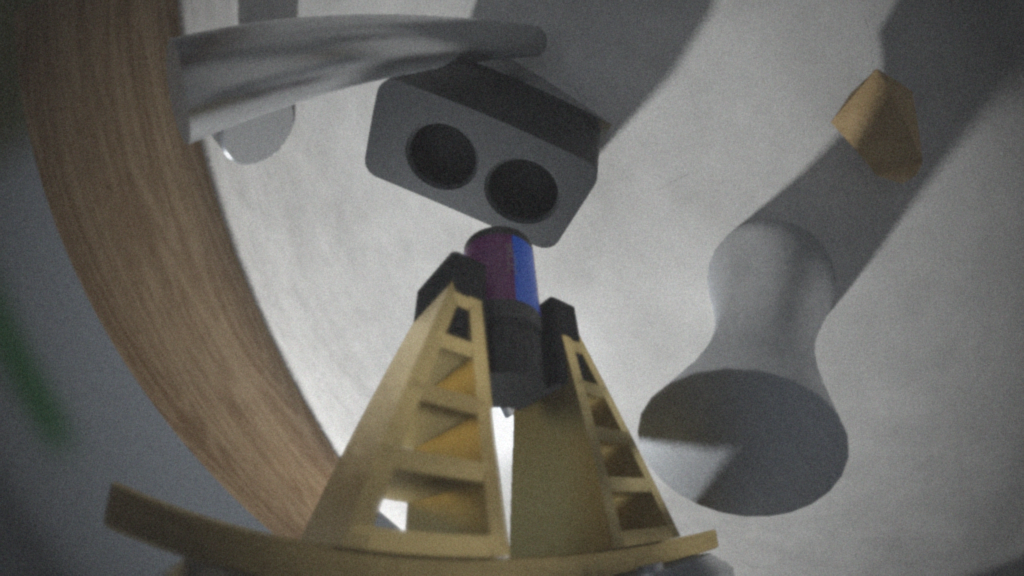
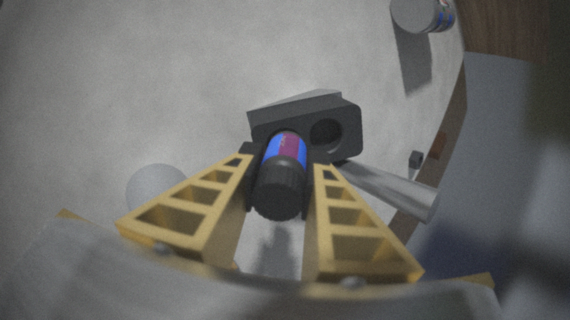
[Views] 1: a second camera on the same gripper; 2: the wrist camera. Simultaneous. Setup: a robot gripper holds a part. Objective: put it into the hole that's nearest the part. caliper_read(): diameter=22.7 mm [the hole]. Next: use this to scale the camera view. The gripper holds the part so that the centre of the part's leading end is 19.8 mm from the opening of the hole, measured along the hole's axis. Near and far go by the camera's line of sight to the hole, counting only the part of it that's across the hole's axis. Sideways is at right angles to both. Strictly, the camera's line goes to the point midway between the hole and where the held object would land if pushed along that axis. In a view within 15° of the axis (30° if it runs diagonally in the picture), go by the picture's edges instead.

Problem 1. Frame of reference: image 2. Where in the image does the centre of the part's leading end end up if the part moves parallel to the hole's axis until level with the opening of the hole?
(282,135)
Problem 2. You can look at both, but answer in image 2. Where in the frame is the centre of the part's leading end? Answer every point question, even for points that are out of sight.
(287,146)
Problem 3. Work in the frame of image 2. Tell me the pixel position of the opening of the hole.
(284,146)
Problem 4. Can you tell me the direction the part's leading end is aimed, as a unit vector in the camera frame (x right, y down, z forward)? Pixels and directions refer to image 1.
[-0.05, -0.77, 0.64]
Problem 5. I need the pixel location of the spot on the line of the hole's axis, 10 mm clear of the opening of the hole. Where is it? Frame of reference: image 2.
(287,153)
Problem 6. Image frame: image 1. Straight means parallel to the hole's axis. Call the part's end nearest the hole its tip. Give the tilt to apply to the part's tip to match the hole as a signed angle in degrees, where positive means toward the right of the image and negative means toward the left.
+15°
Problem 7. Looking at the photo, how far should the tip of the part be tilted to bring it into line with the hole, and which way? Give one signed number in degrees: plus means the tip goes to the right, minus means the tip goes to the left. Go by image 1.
15°
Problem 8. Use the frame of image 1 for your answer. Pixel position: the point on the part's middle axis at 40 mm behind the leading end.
(502,368)
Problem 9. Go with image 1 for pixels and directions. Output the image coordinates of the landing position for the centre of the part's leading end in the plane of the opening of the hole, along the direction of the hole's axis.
(512,209)
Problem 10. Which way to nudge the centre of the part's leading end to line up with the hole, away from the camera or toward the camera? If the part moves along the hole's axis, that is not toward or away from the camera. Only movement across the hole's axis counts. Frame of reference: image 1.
Toward
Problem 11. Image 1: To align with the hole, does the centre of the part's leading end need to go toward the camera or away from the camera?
Toward
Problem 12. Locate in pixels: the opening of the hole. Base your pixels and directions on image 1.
(522,192)
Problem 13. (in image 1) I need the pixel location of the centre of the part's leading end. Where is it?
(498,247)
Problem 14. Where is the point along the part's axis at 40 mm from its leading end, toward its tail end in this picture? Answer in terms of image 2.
(278,193)
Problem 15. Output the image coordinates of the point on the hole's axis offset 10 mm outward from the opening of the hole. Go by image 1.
(515,209)
